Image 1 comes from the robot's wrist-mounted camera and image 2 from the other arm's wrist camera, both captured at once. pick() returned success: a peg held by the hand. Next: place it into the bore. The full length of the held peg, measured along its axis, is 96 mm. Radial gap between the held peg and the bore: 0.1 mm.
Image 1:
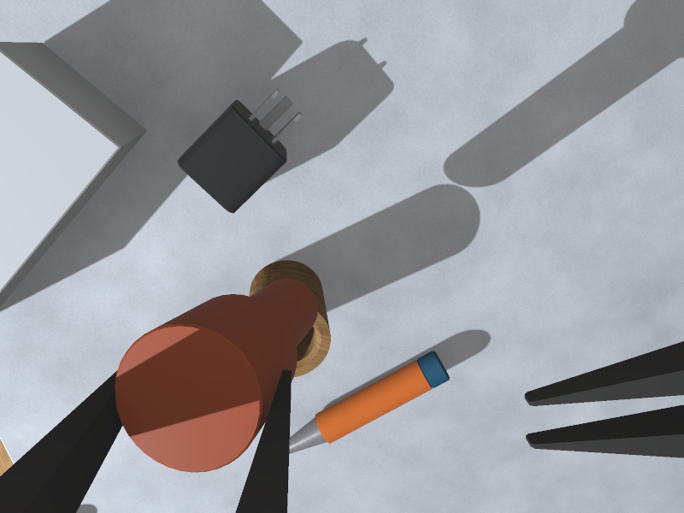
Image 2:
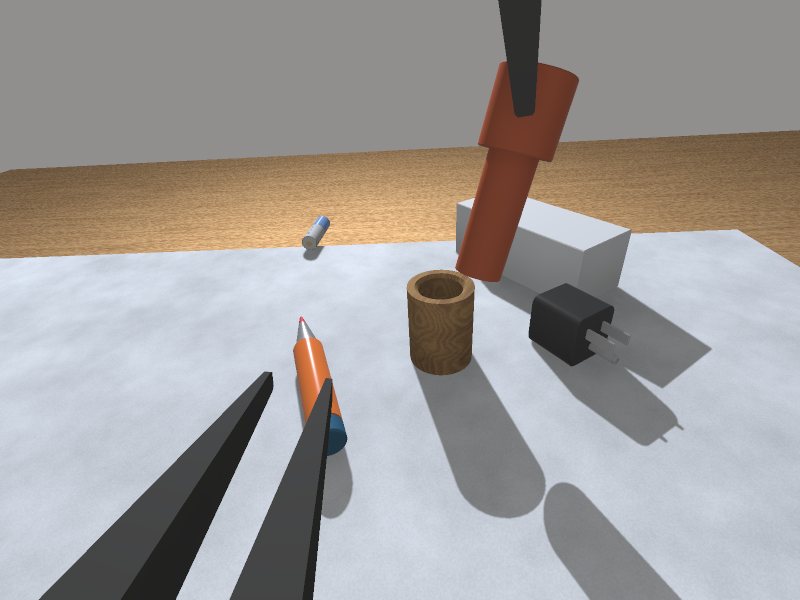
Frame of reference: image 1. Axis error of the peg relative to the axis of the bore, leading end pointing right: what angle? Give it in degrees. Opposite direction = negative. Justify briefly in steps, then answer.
Leading end at [288, 308]
50 mm back along its center line: [249, 343]
If it were straight, that would be at [290, 377]
The difference has a component of 39.9 px left
At about 3.22 px/mm, that's 39.9 / 3.22 = 12.4 mm
Its tail end leans asin(12.4 / 50) = 14° that way, so its leading end points right
=> 14
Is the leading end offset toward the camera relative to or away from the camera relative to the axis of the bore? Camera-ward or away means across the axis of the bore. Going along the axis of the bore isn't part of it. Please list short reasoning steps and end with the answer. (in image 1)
Image 1: leading end at [288, 308], bore at [287, 340]
Image 2: leading end at [477, 273], bore at [440, 285]
Let g be the gap along the axis, d the offset away from image 1's camera, and s the offset to the right in image 1
s ≈ 0.5 mm
In image 1 it looks -12.7 mm out along the axis: 0.49 g + 0.87 d = -12.7
In image 2 it looks 6.3 mm out along the axis: 0.86 g + 0.07 d - 0.5 s = 6.3
Solving: g = 9.2 mm, d = -19.8 mm
=> Toward
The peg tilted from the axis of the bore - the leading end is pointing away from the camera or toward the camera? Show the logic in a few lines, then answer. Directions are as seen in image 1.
Leading end at [288, 308]
50 mm back along its center line: [249, 343]
If it were straight, that would be at [290, 377]
The difference has a component of 31.1 px toward the camera
At about 2.77 px/mm, that's 31.1 / 2.77 = 11.2 mm
Its tail end leans asin(11.2 / 50) = 13° that way, so its leading end points away from the camera
=> Away
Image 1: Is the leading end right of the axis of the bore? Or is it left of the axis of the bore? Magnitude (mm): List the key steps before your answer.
Leading end at [288, 308], bore at [287, 340]
Gap along the axis ≈ 9.2 mm
Pushed straight in, it lands at [287, 298]
Its miss has a component of 1.2 px right
Scale that way ≈ 2.39 px/mm
Offset = 1.2 / 2.39 = 0.5 mm
=> Right, 0.5 mm
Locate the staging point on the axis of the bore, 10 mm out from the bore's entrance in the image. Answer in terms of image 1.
[287, 352]
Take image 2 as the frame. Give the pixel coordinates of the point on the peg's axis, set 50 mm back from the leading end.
[506, 176]
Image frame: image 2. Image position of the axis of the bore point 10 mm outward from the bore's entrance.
[440, 269]
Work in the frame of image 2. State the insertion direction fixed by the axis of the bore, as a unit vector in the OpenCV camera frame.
[0.05, 0.85, 0.53]
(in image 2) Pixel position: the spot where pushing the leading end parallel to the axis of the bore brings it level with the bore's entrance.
[476, 288]
